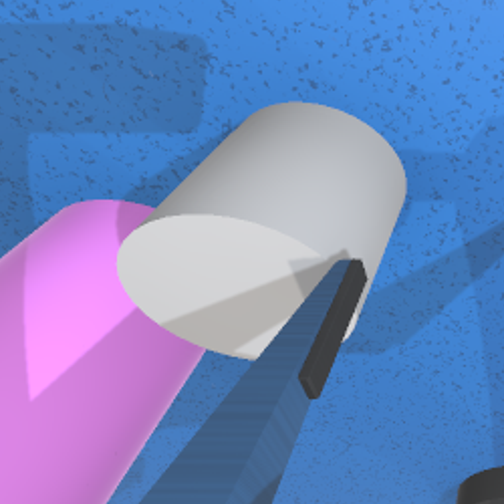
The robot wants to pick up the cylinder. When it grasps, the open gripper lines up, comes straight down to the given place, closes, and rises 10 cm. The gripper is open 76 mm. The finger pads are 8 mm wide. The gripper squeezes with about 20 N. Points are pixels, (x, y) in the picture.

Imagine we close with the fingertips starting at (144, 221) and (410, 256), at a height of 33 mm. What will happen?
It's held firmly, and lifts cleanly.
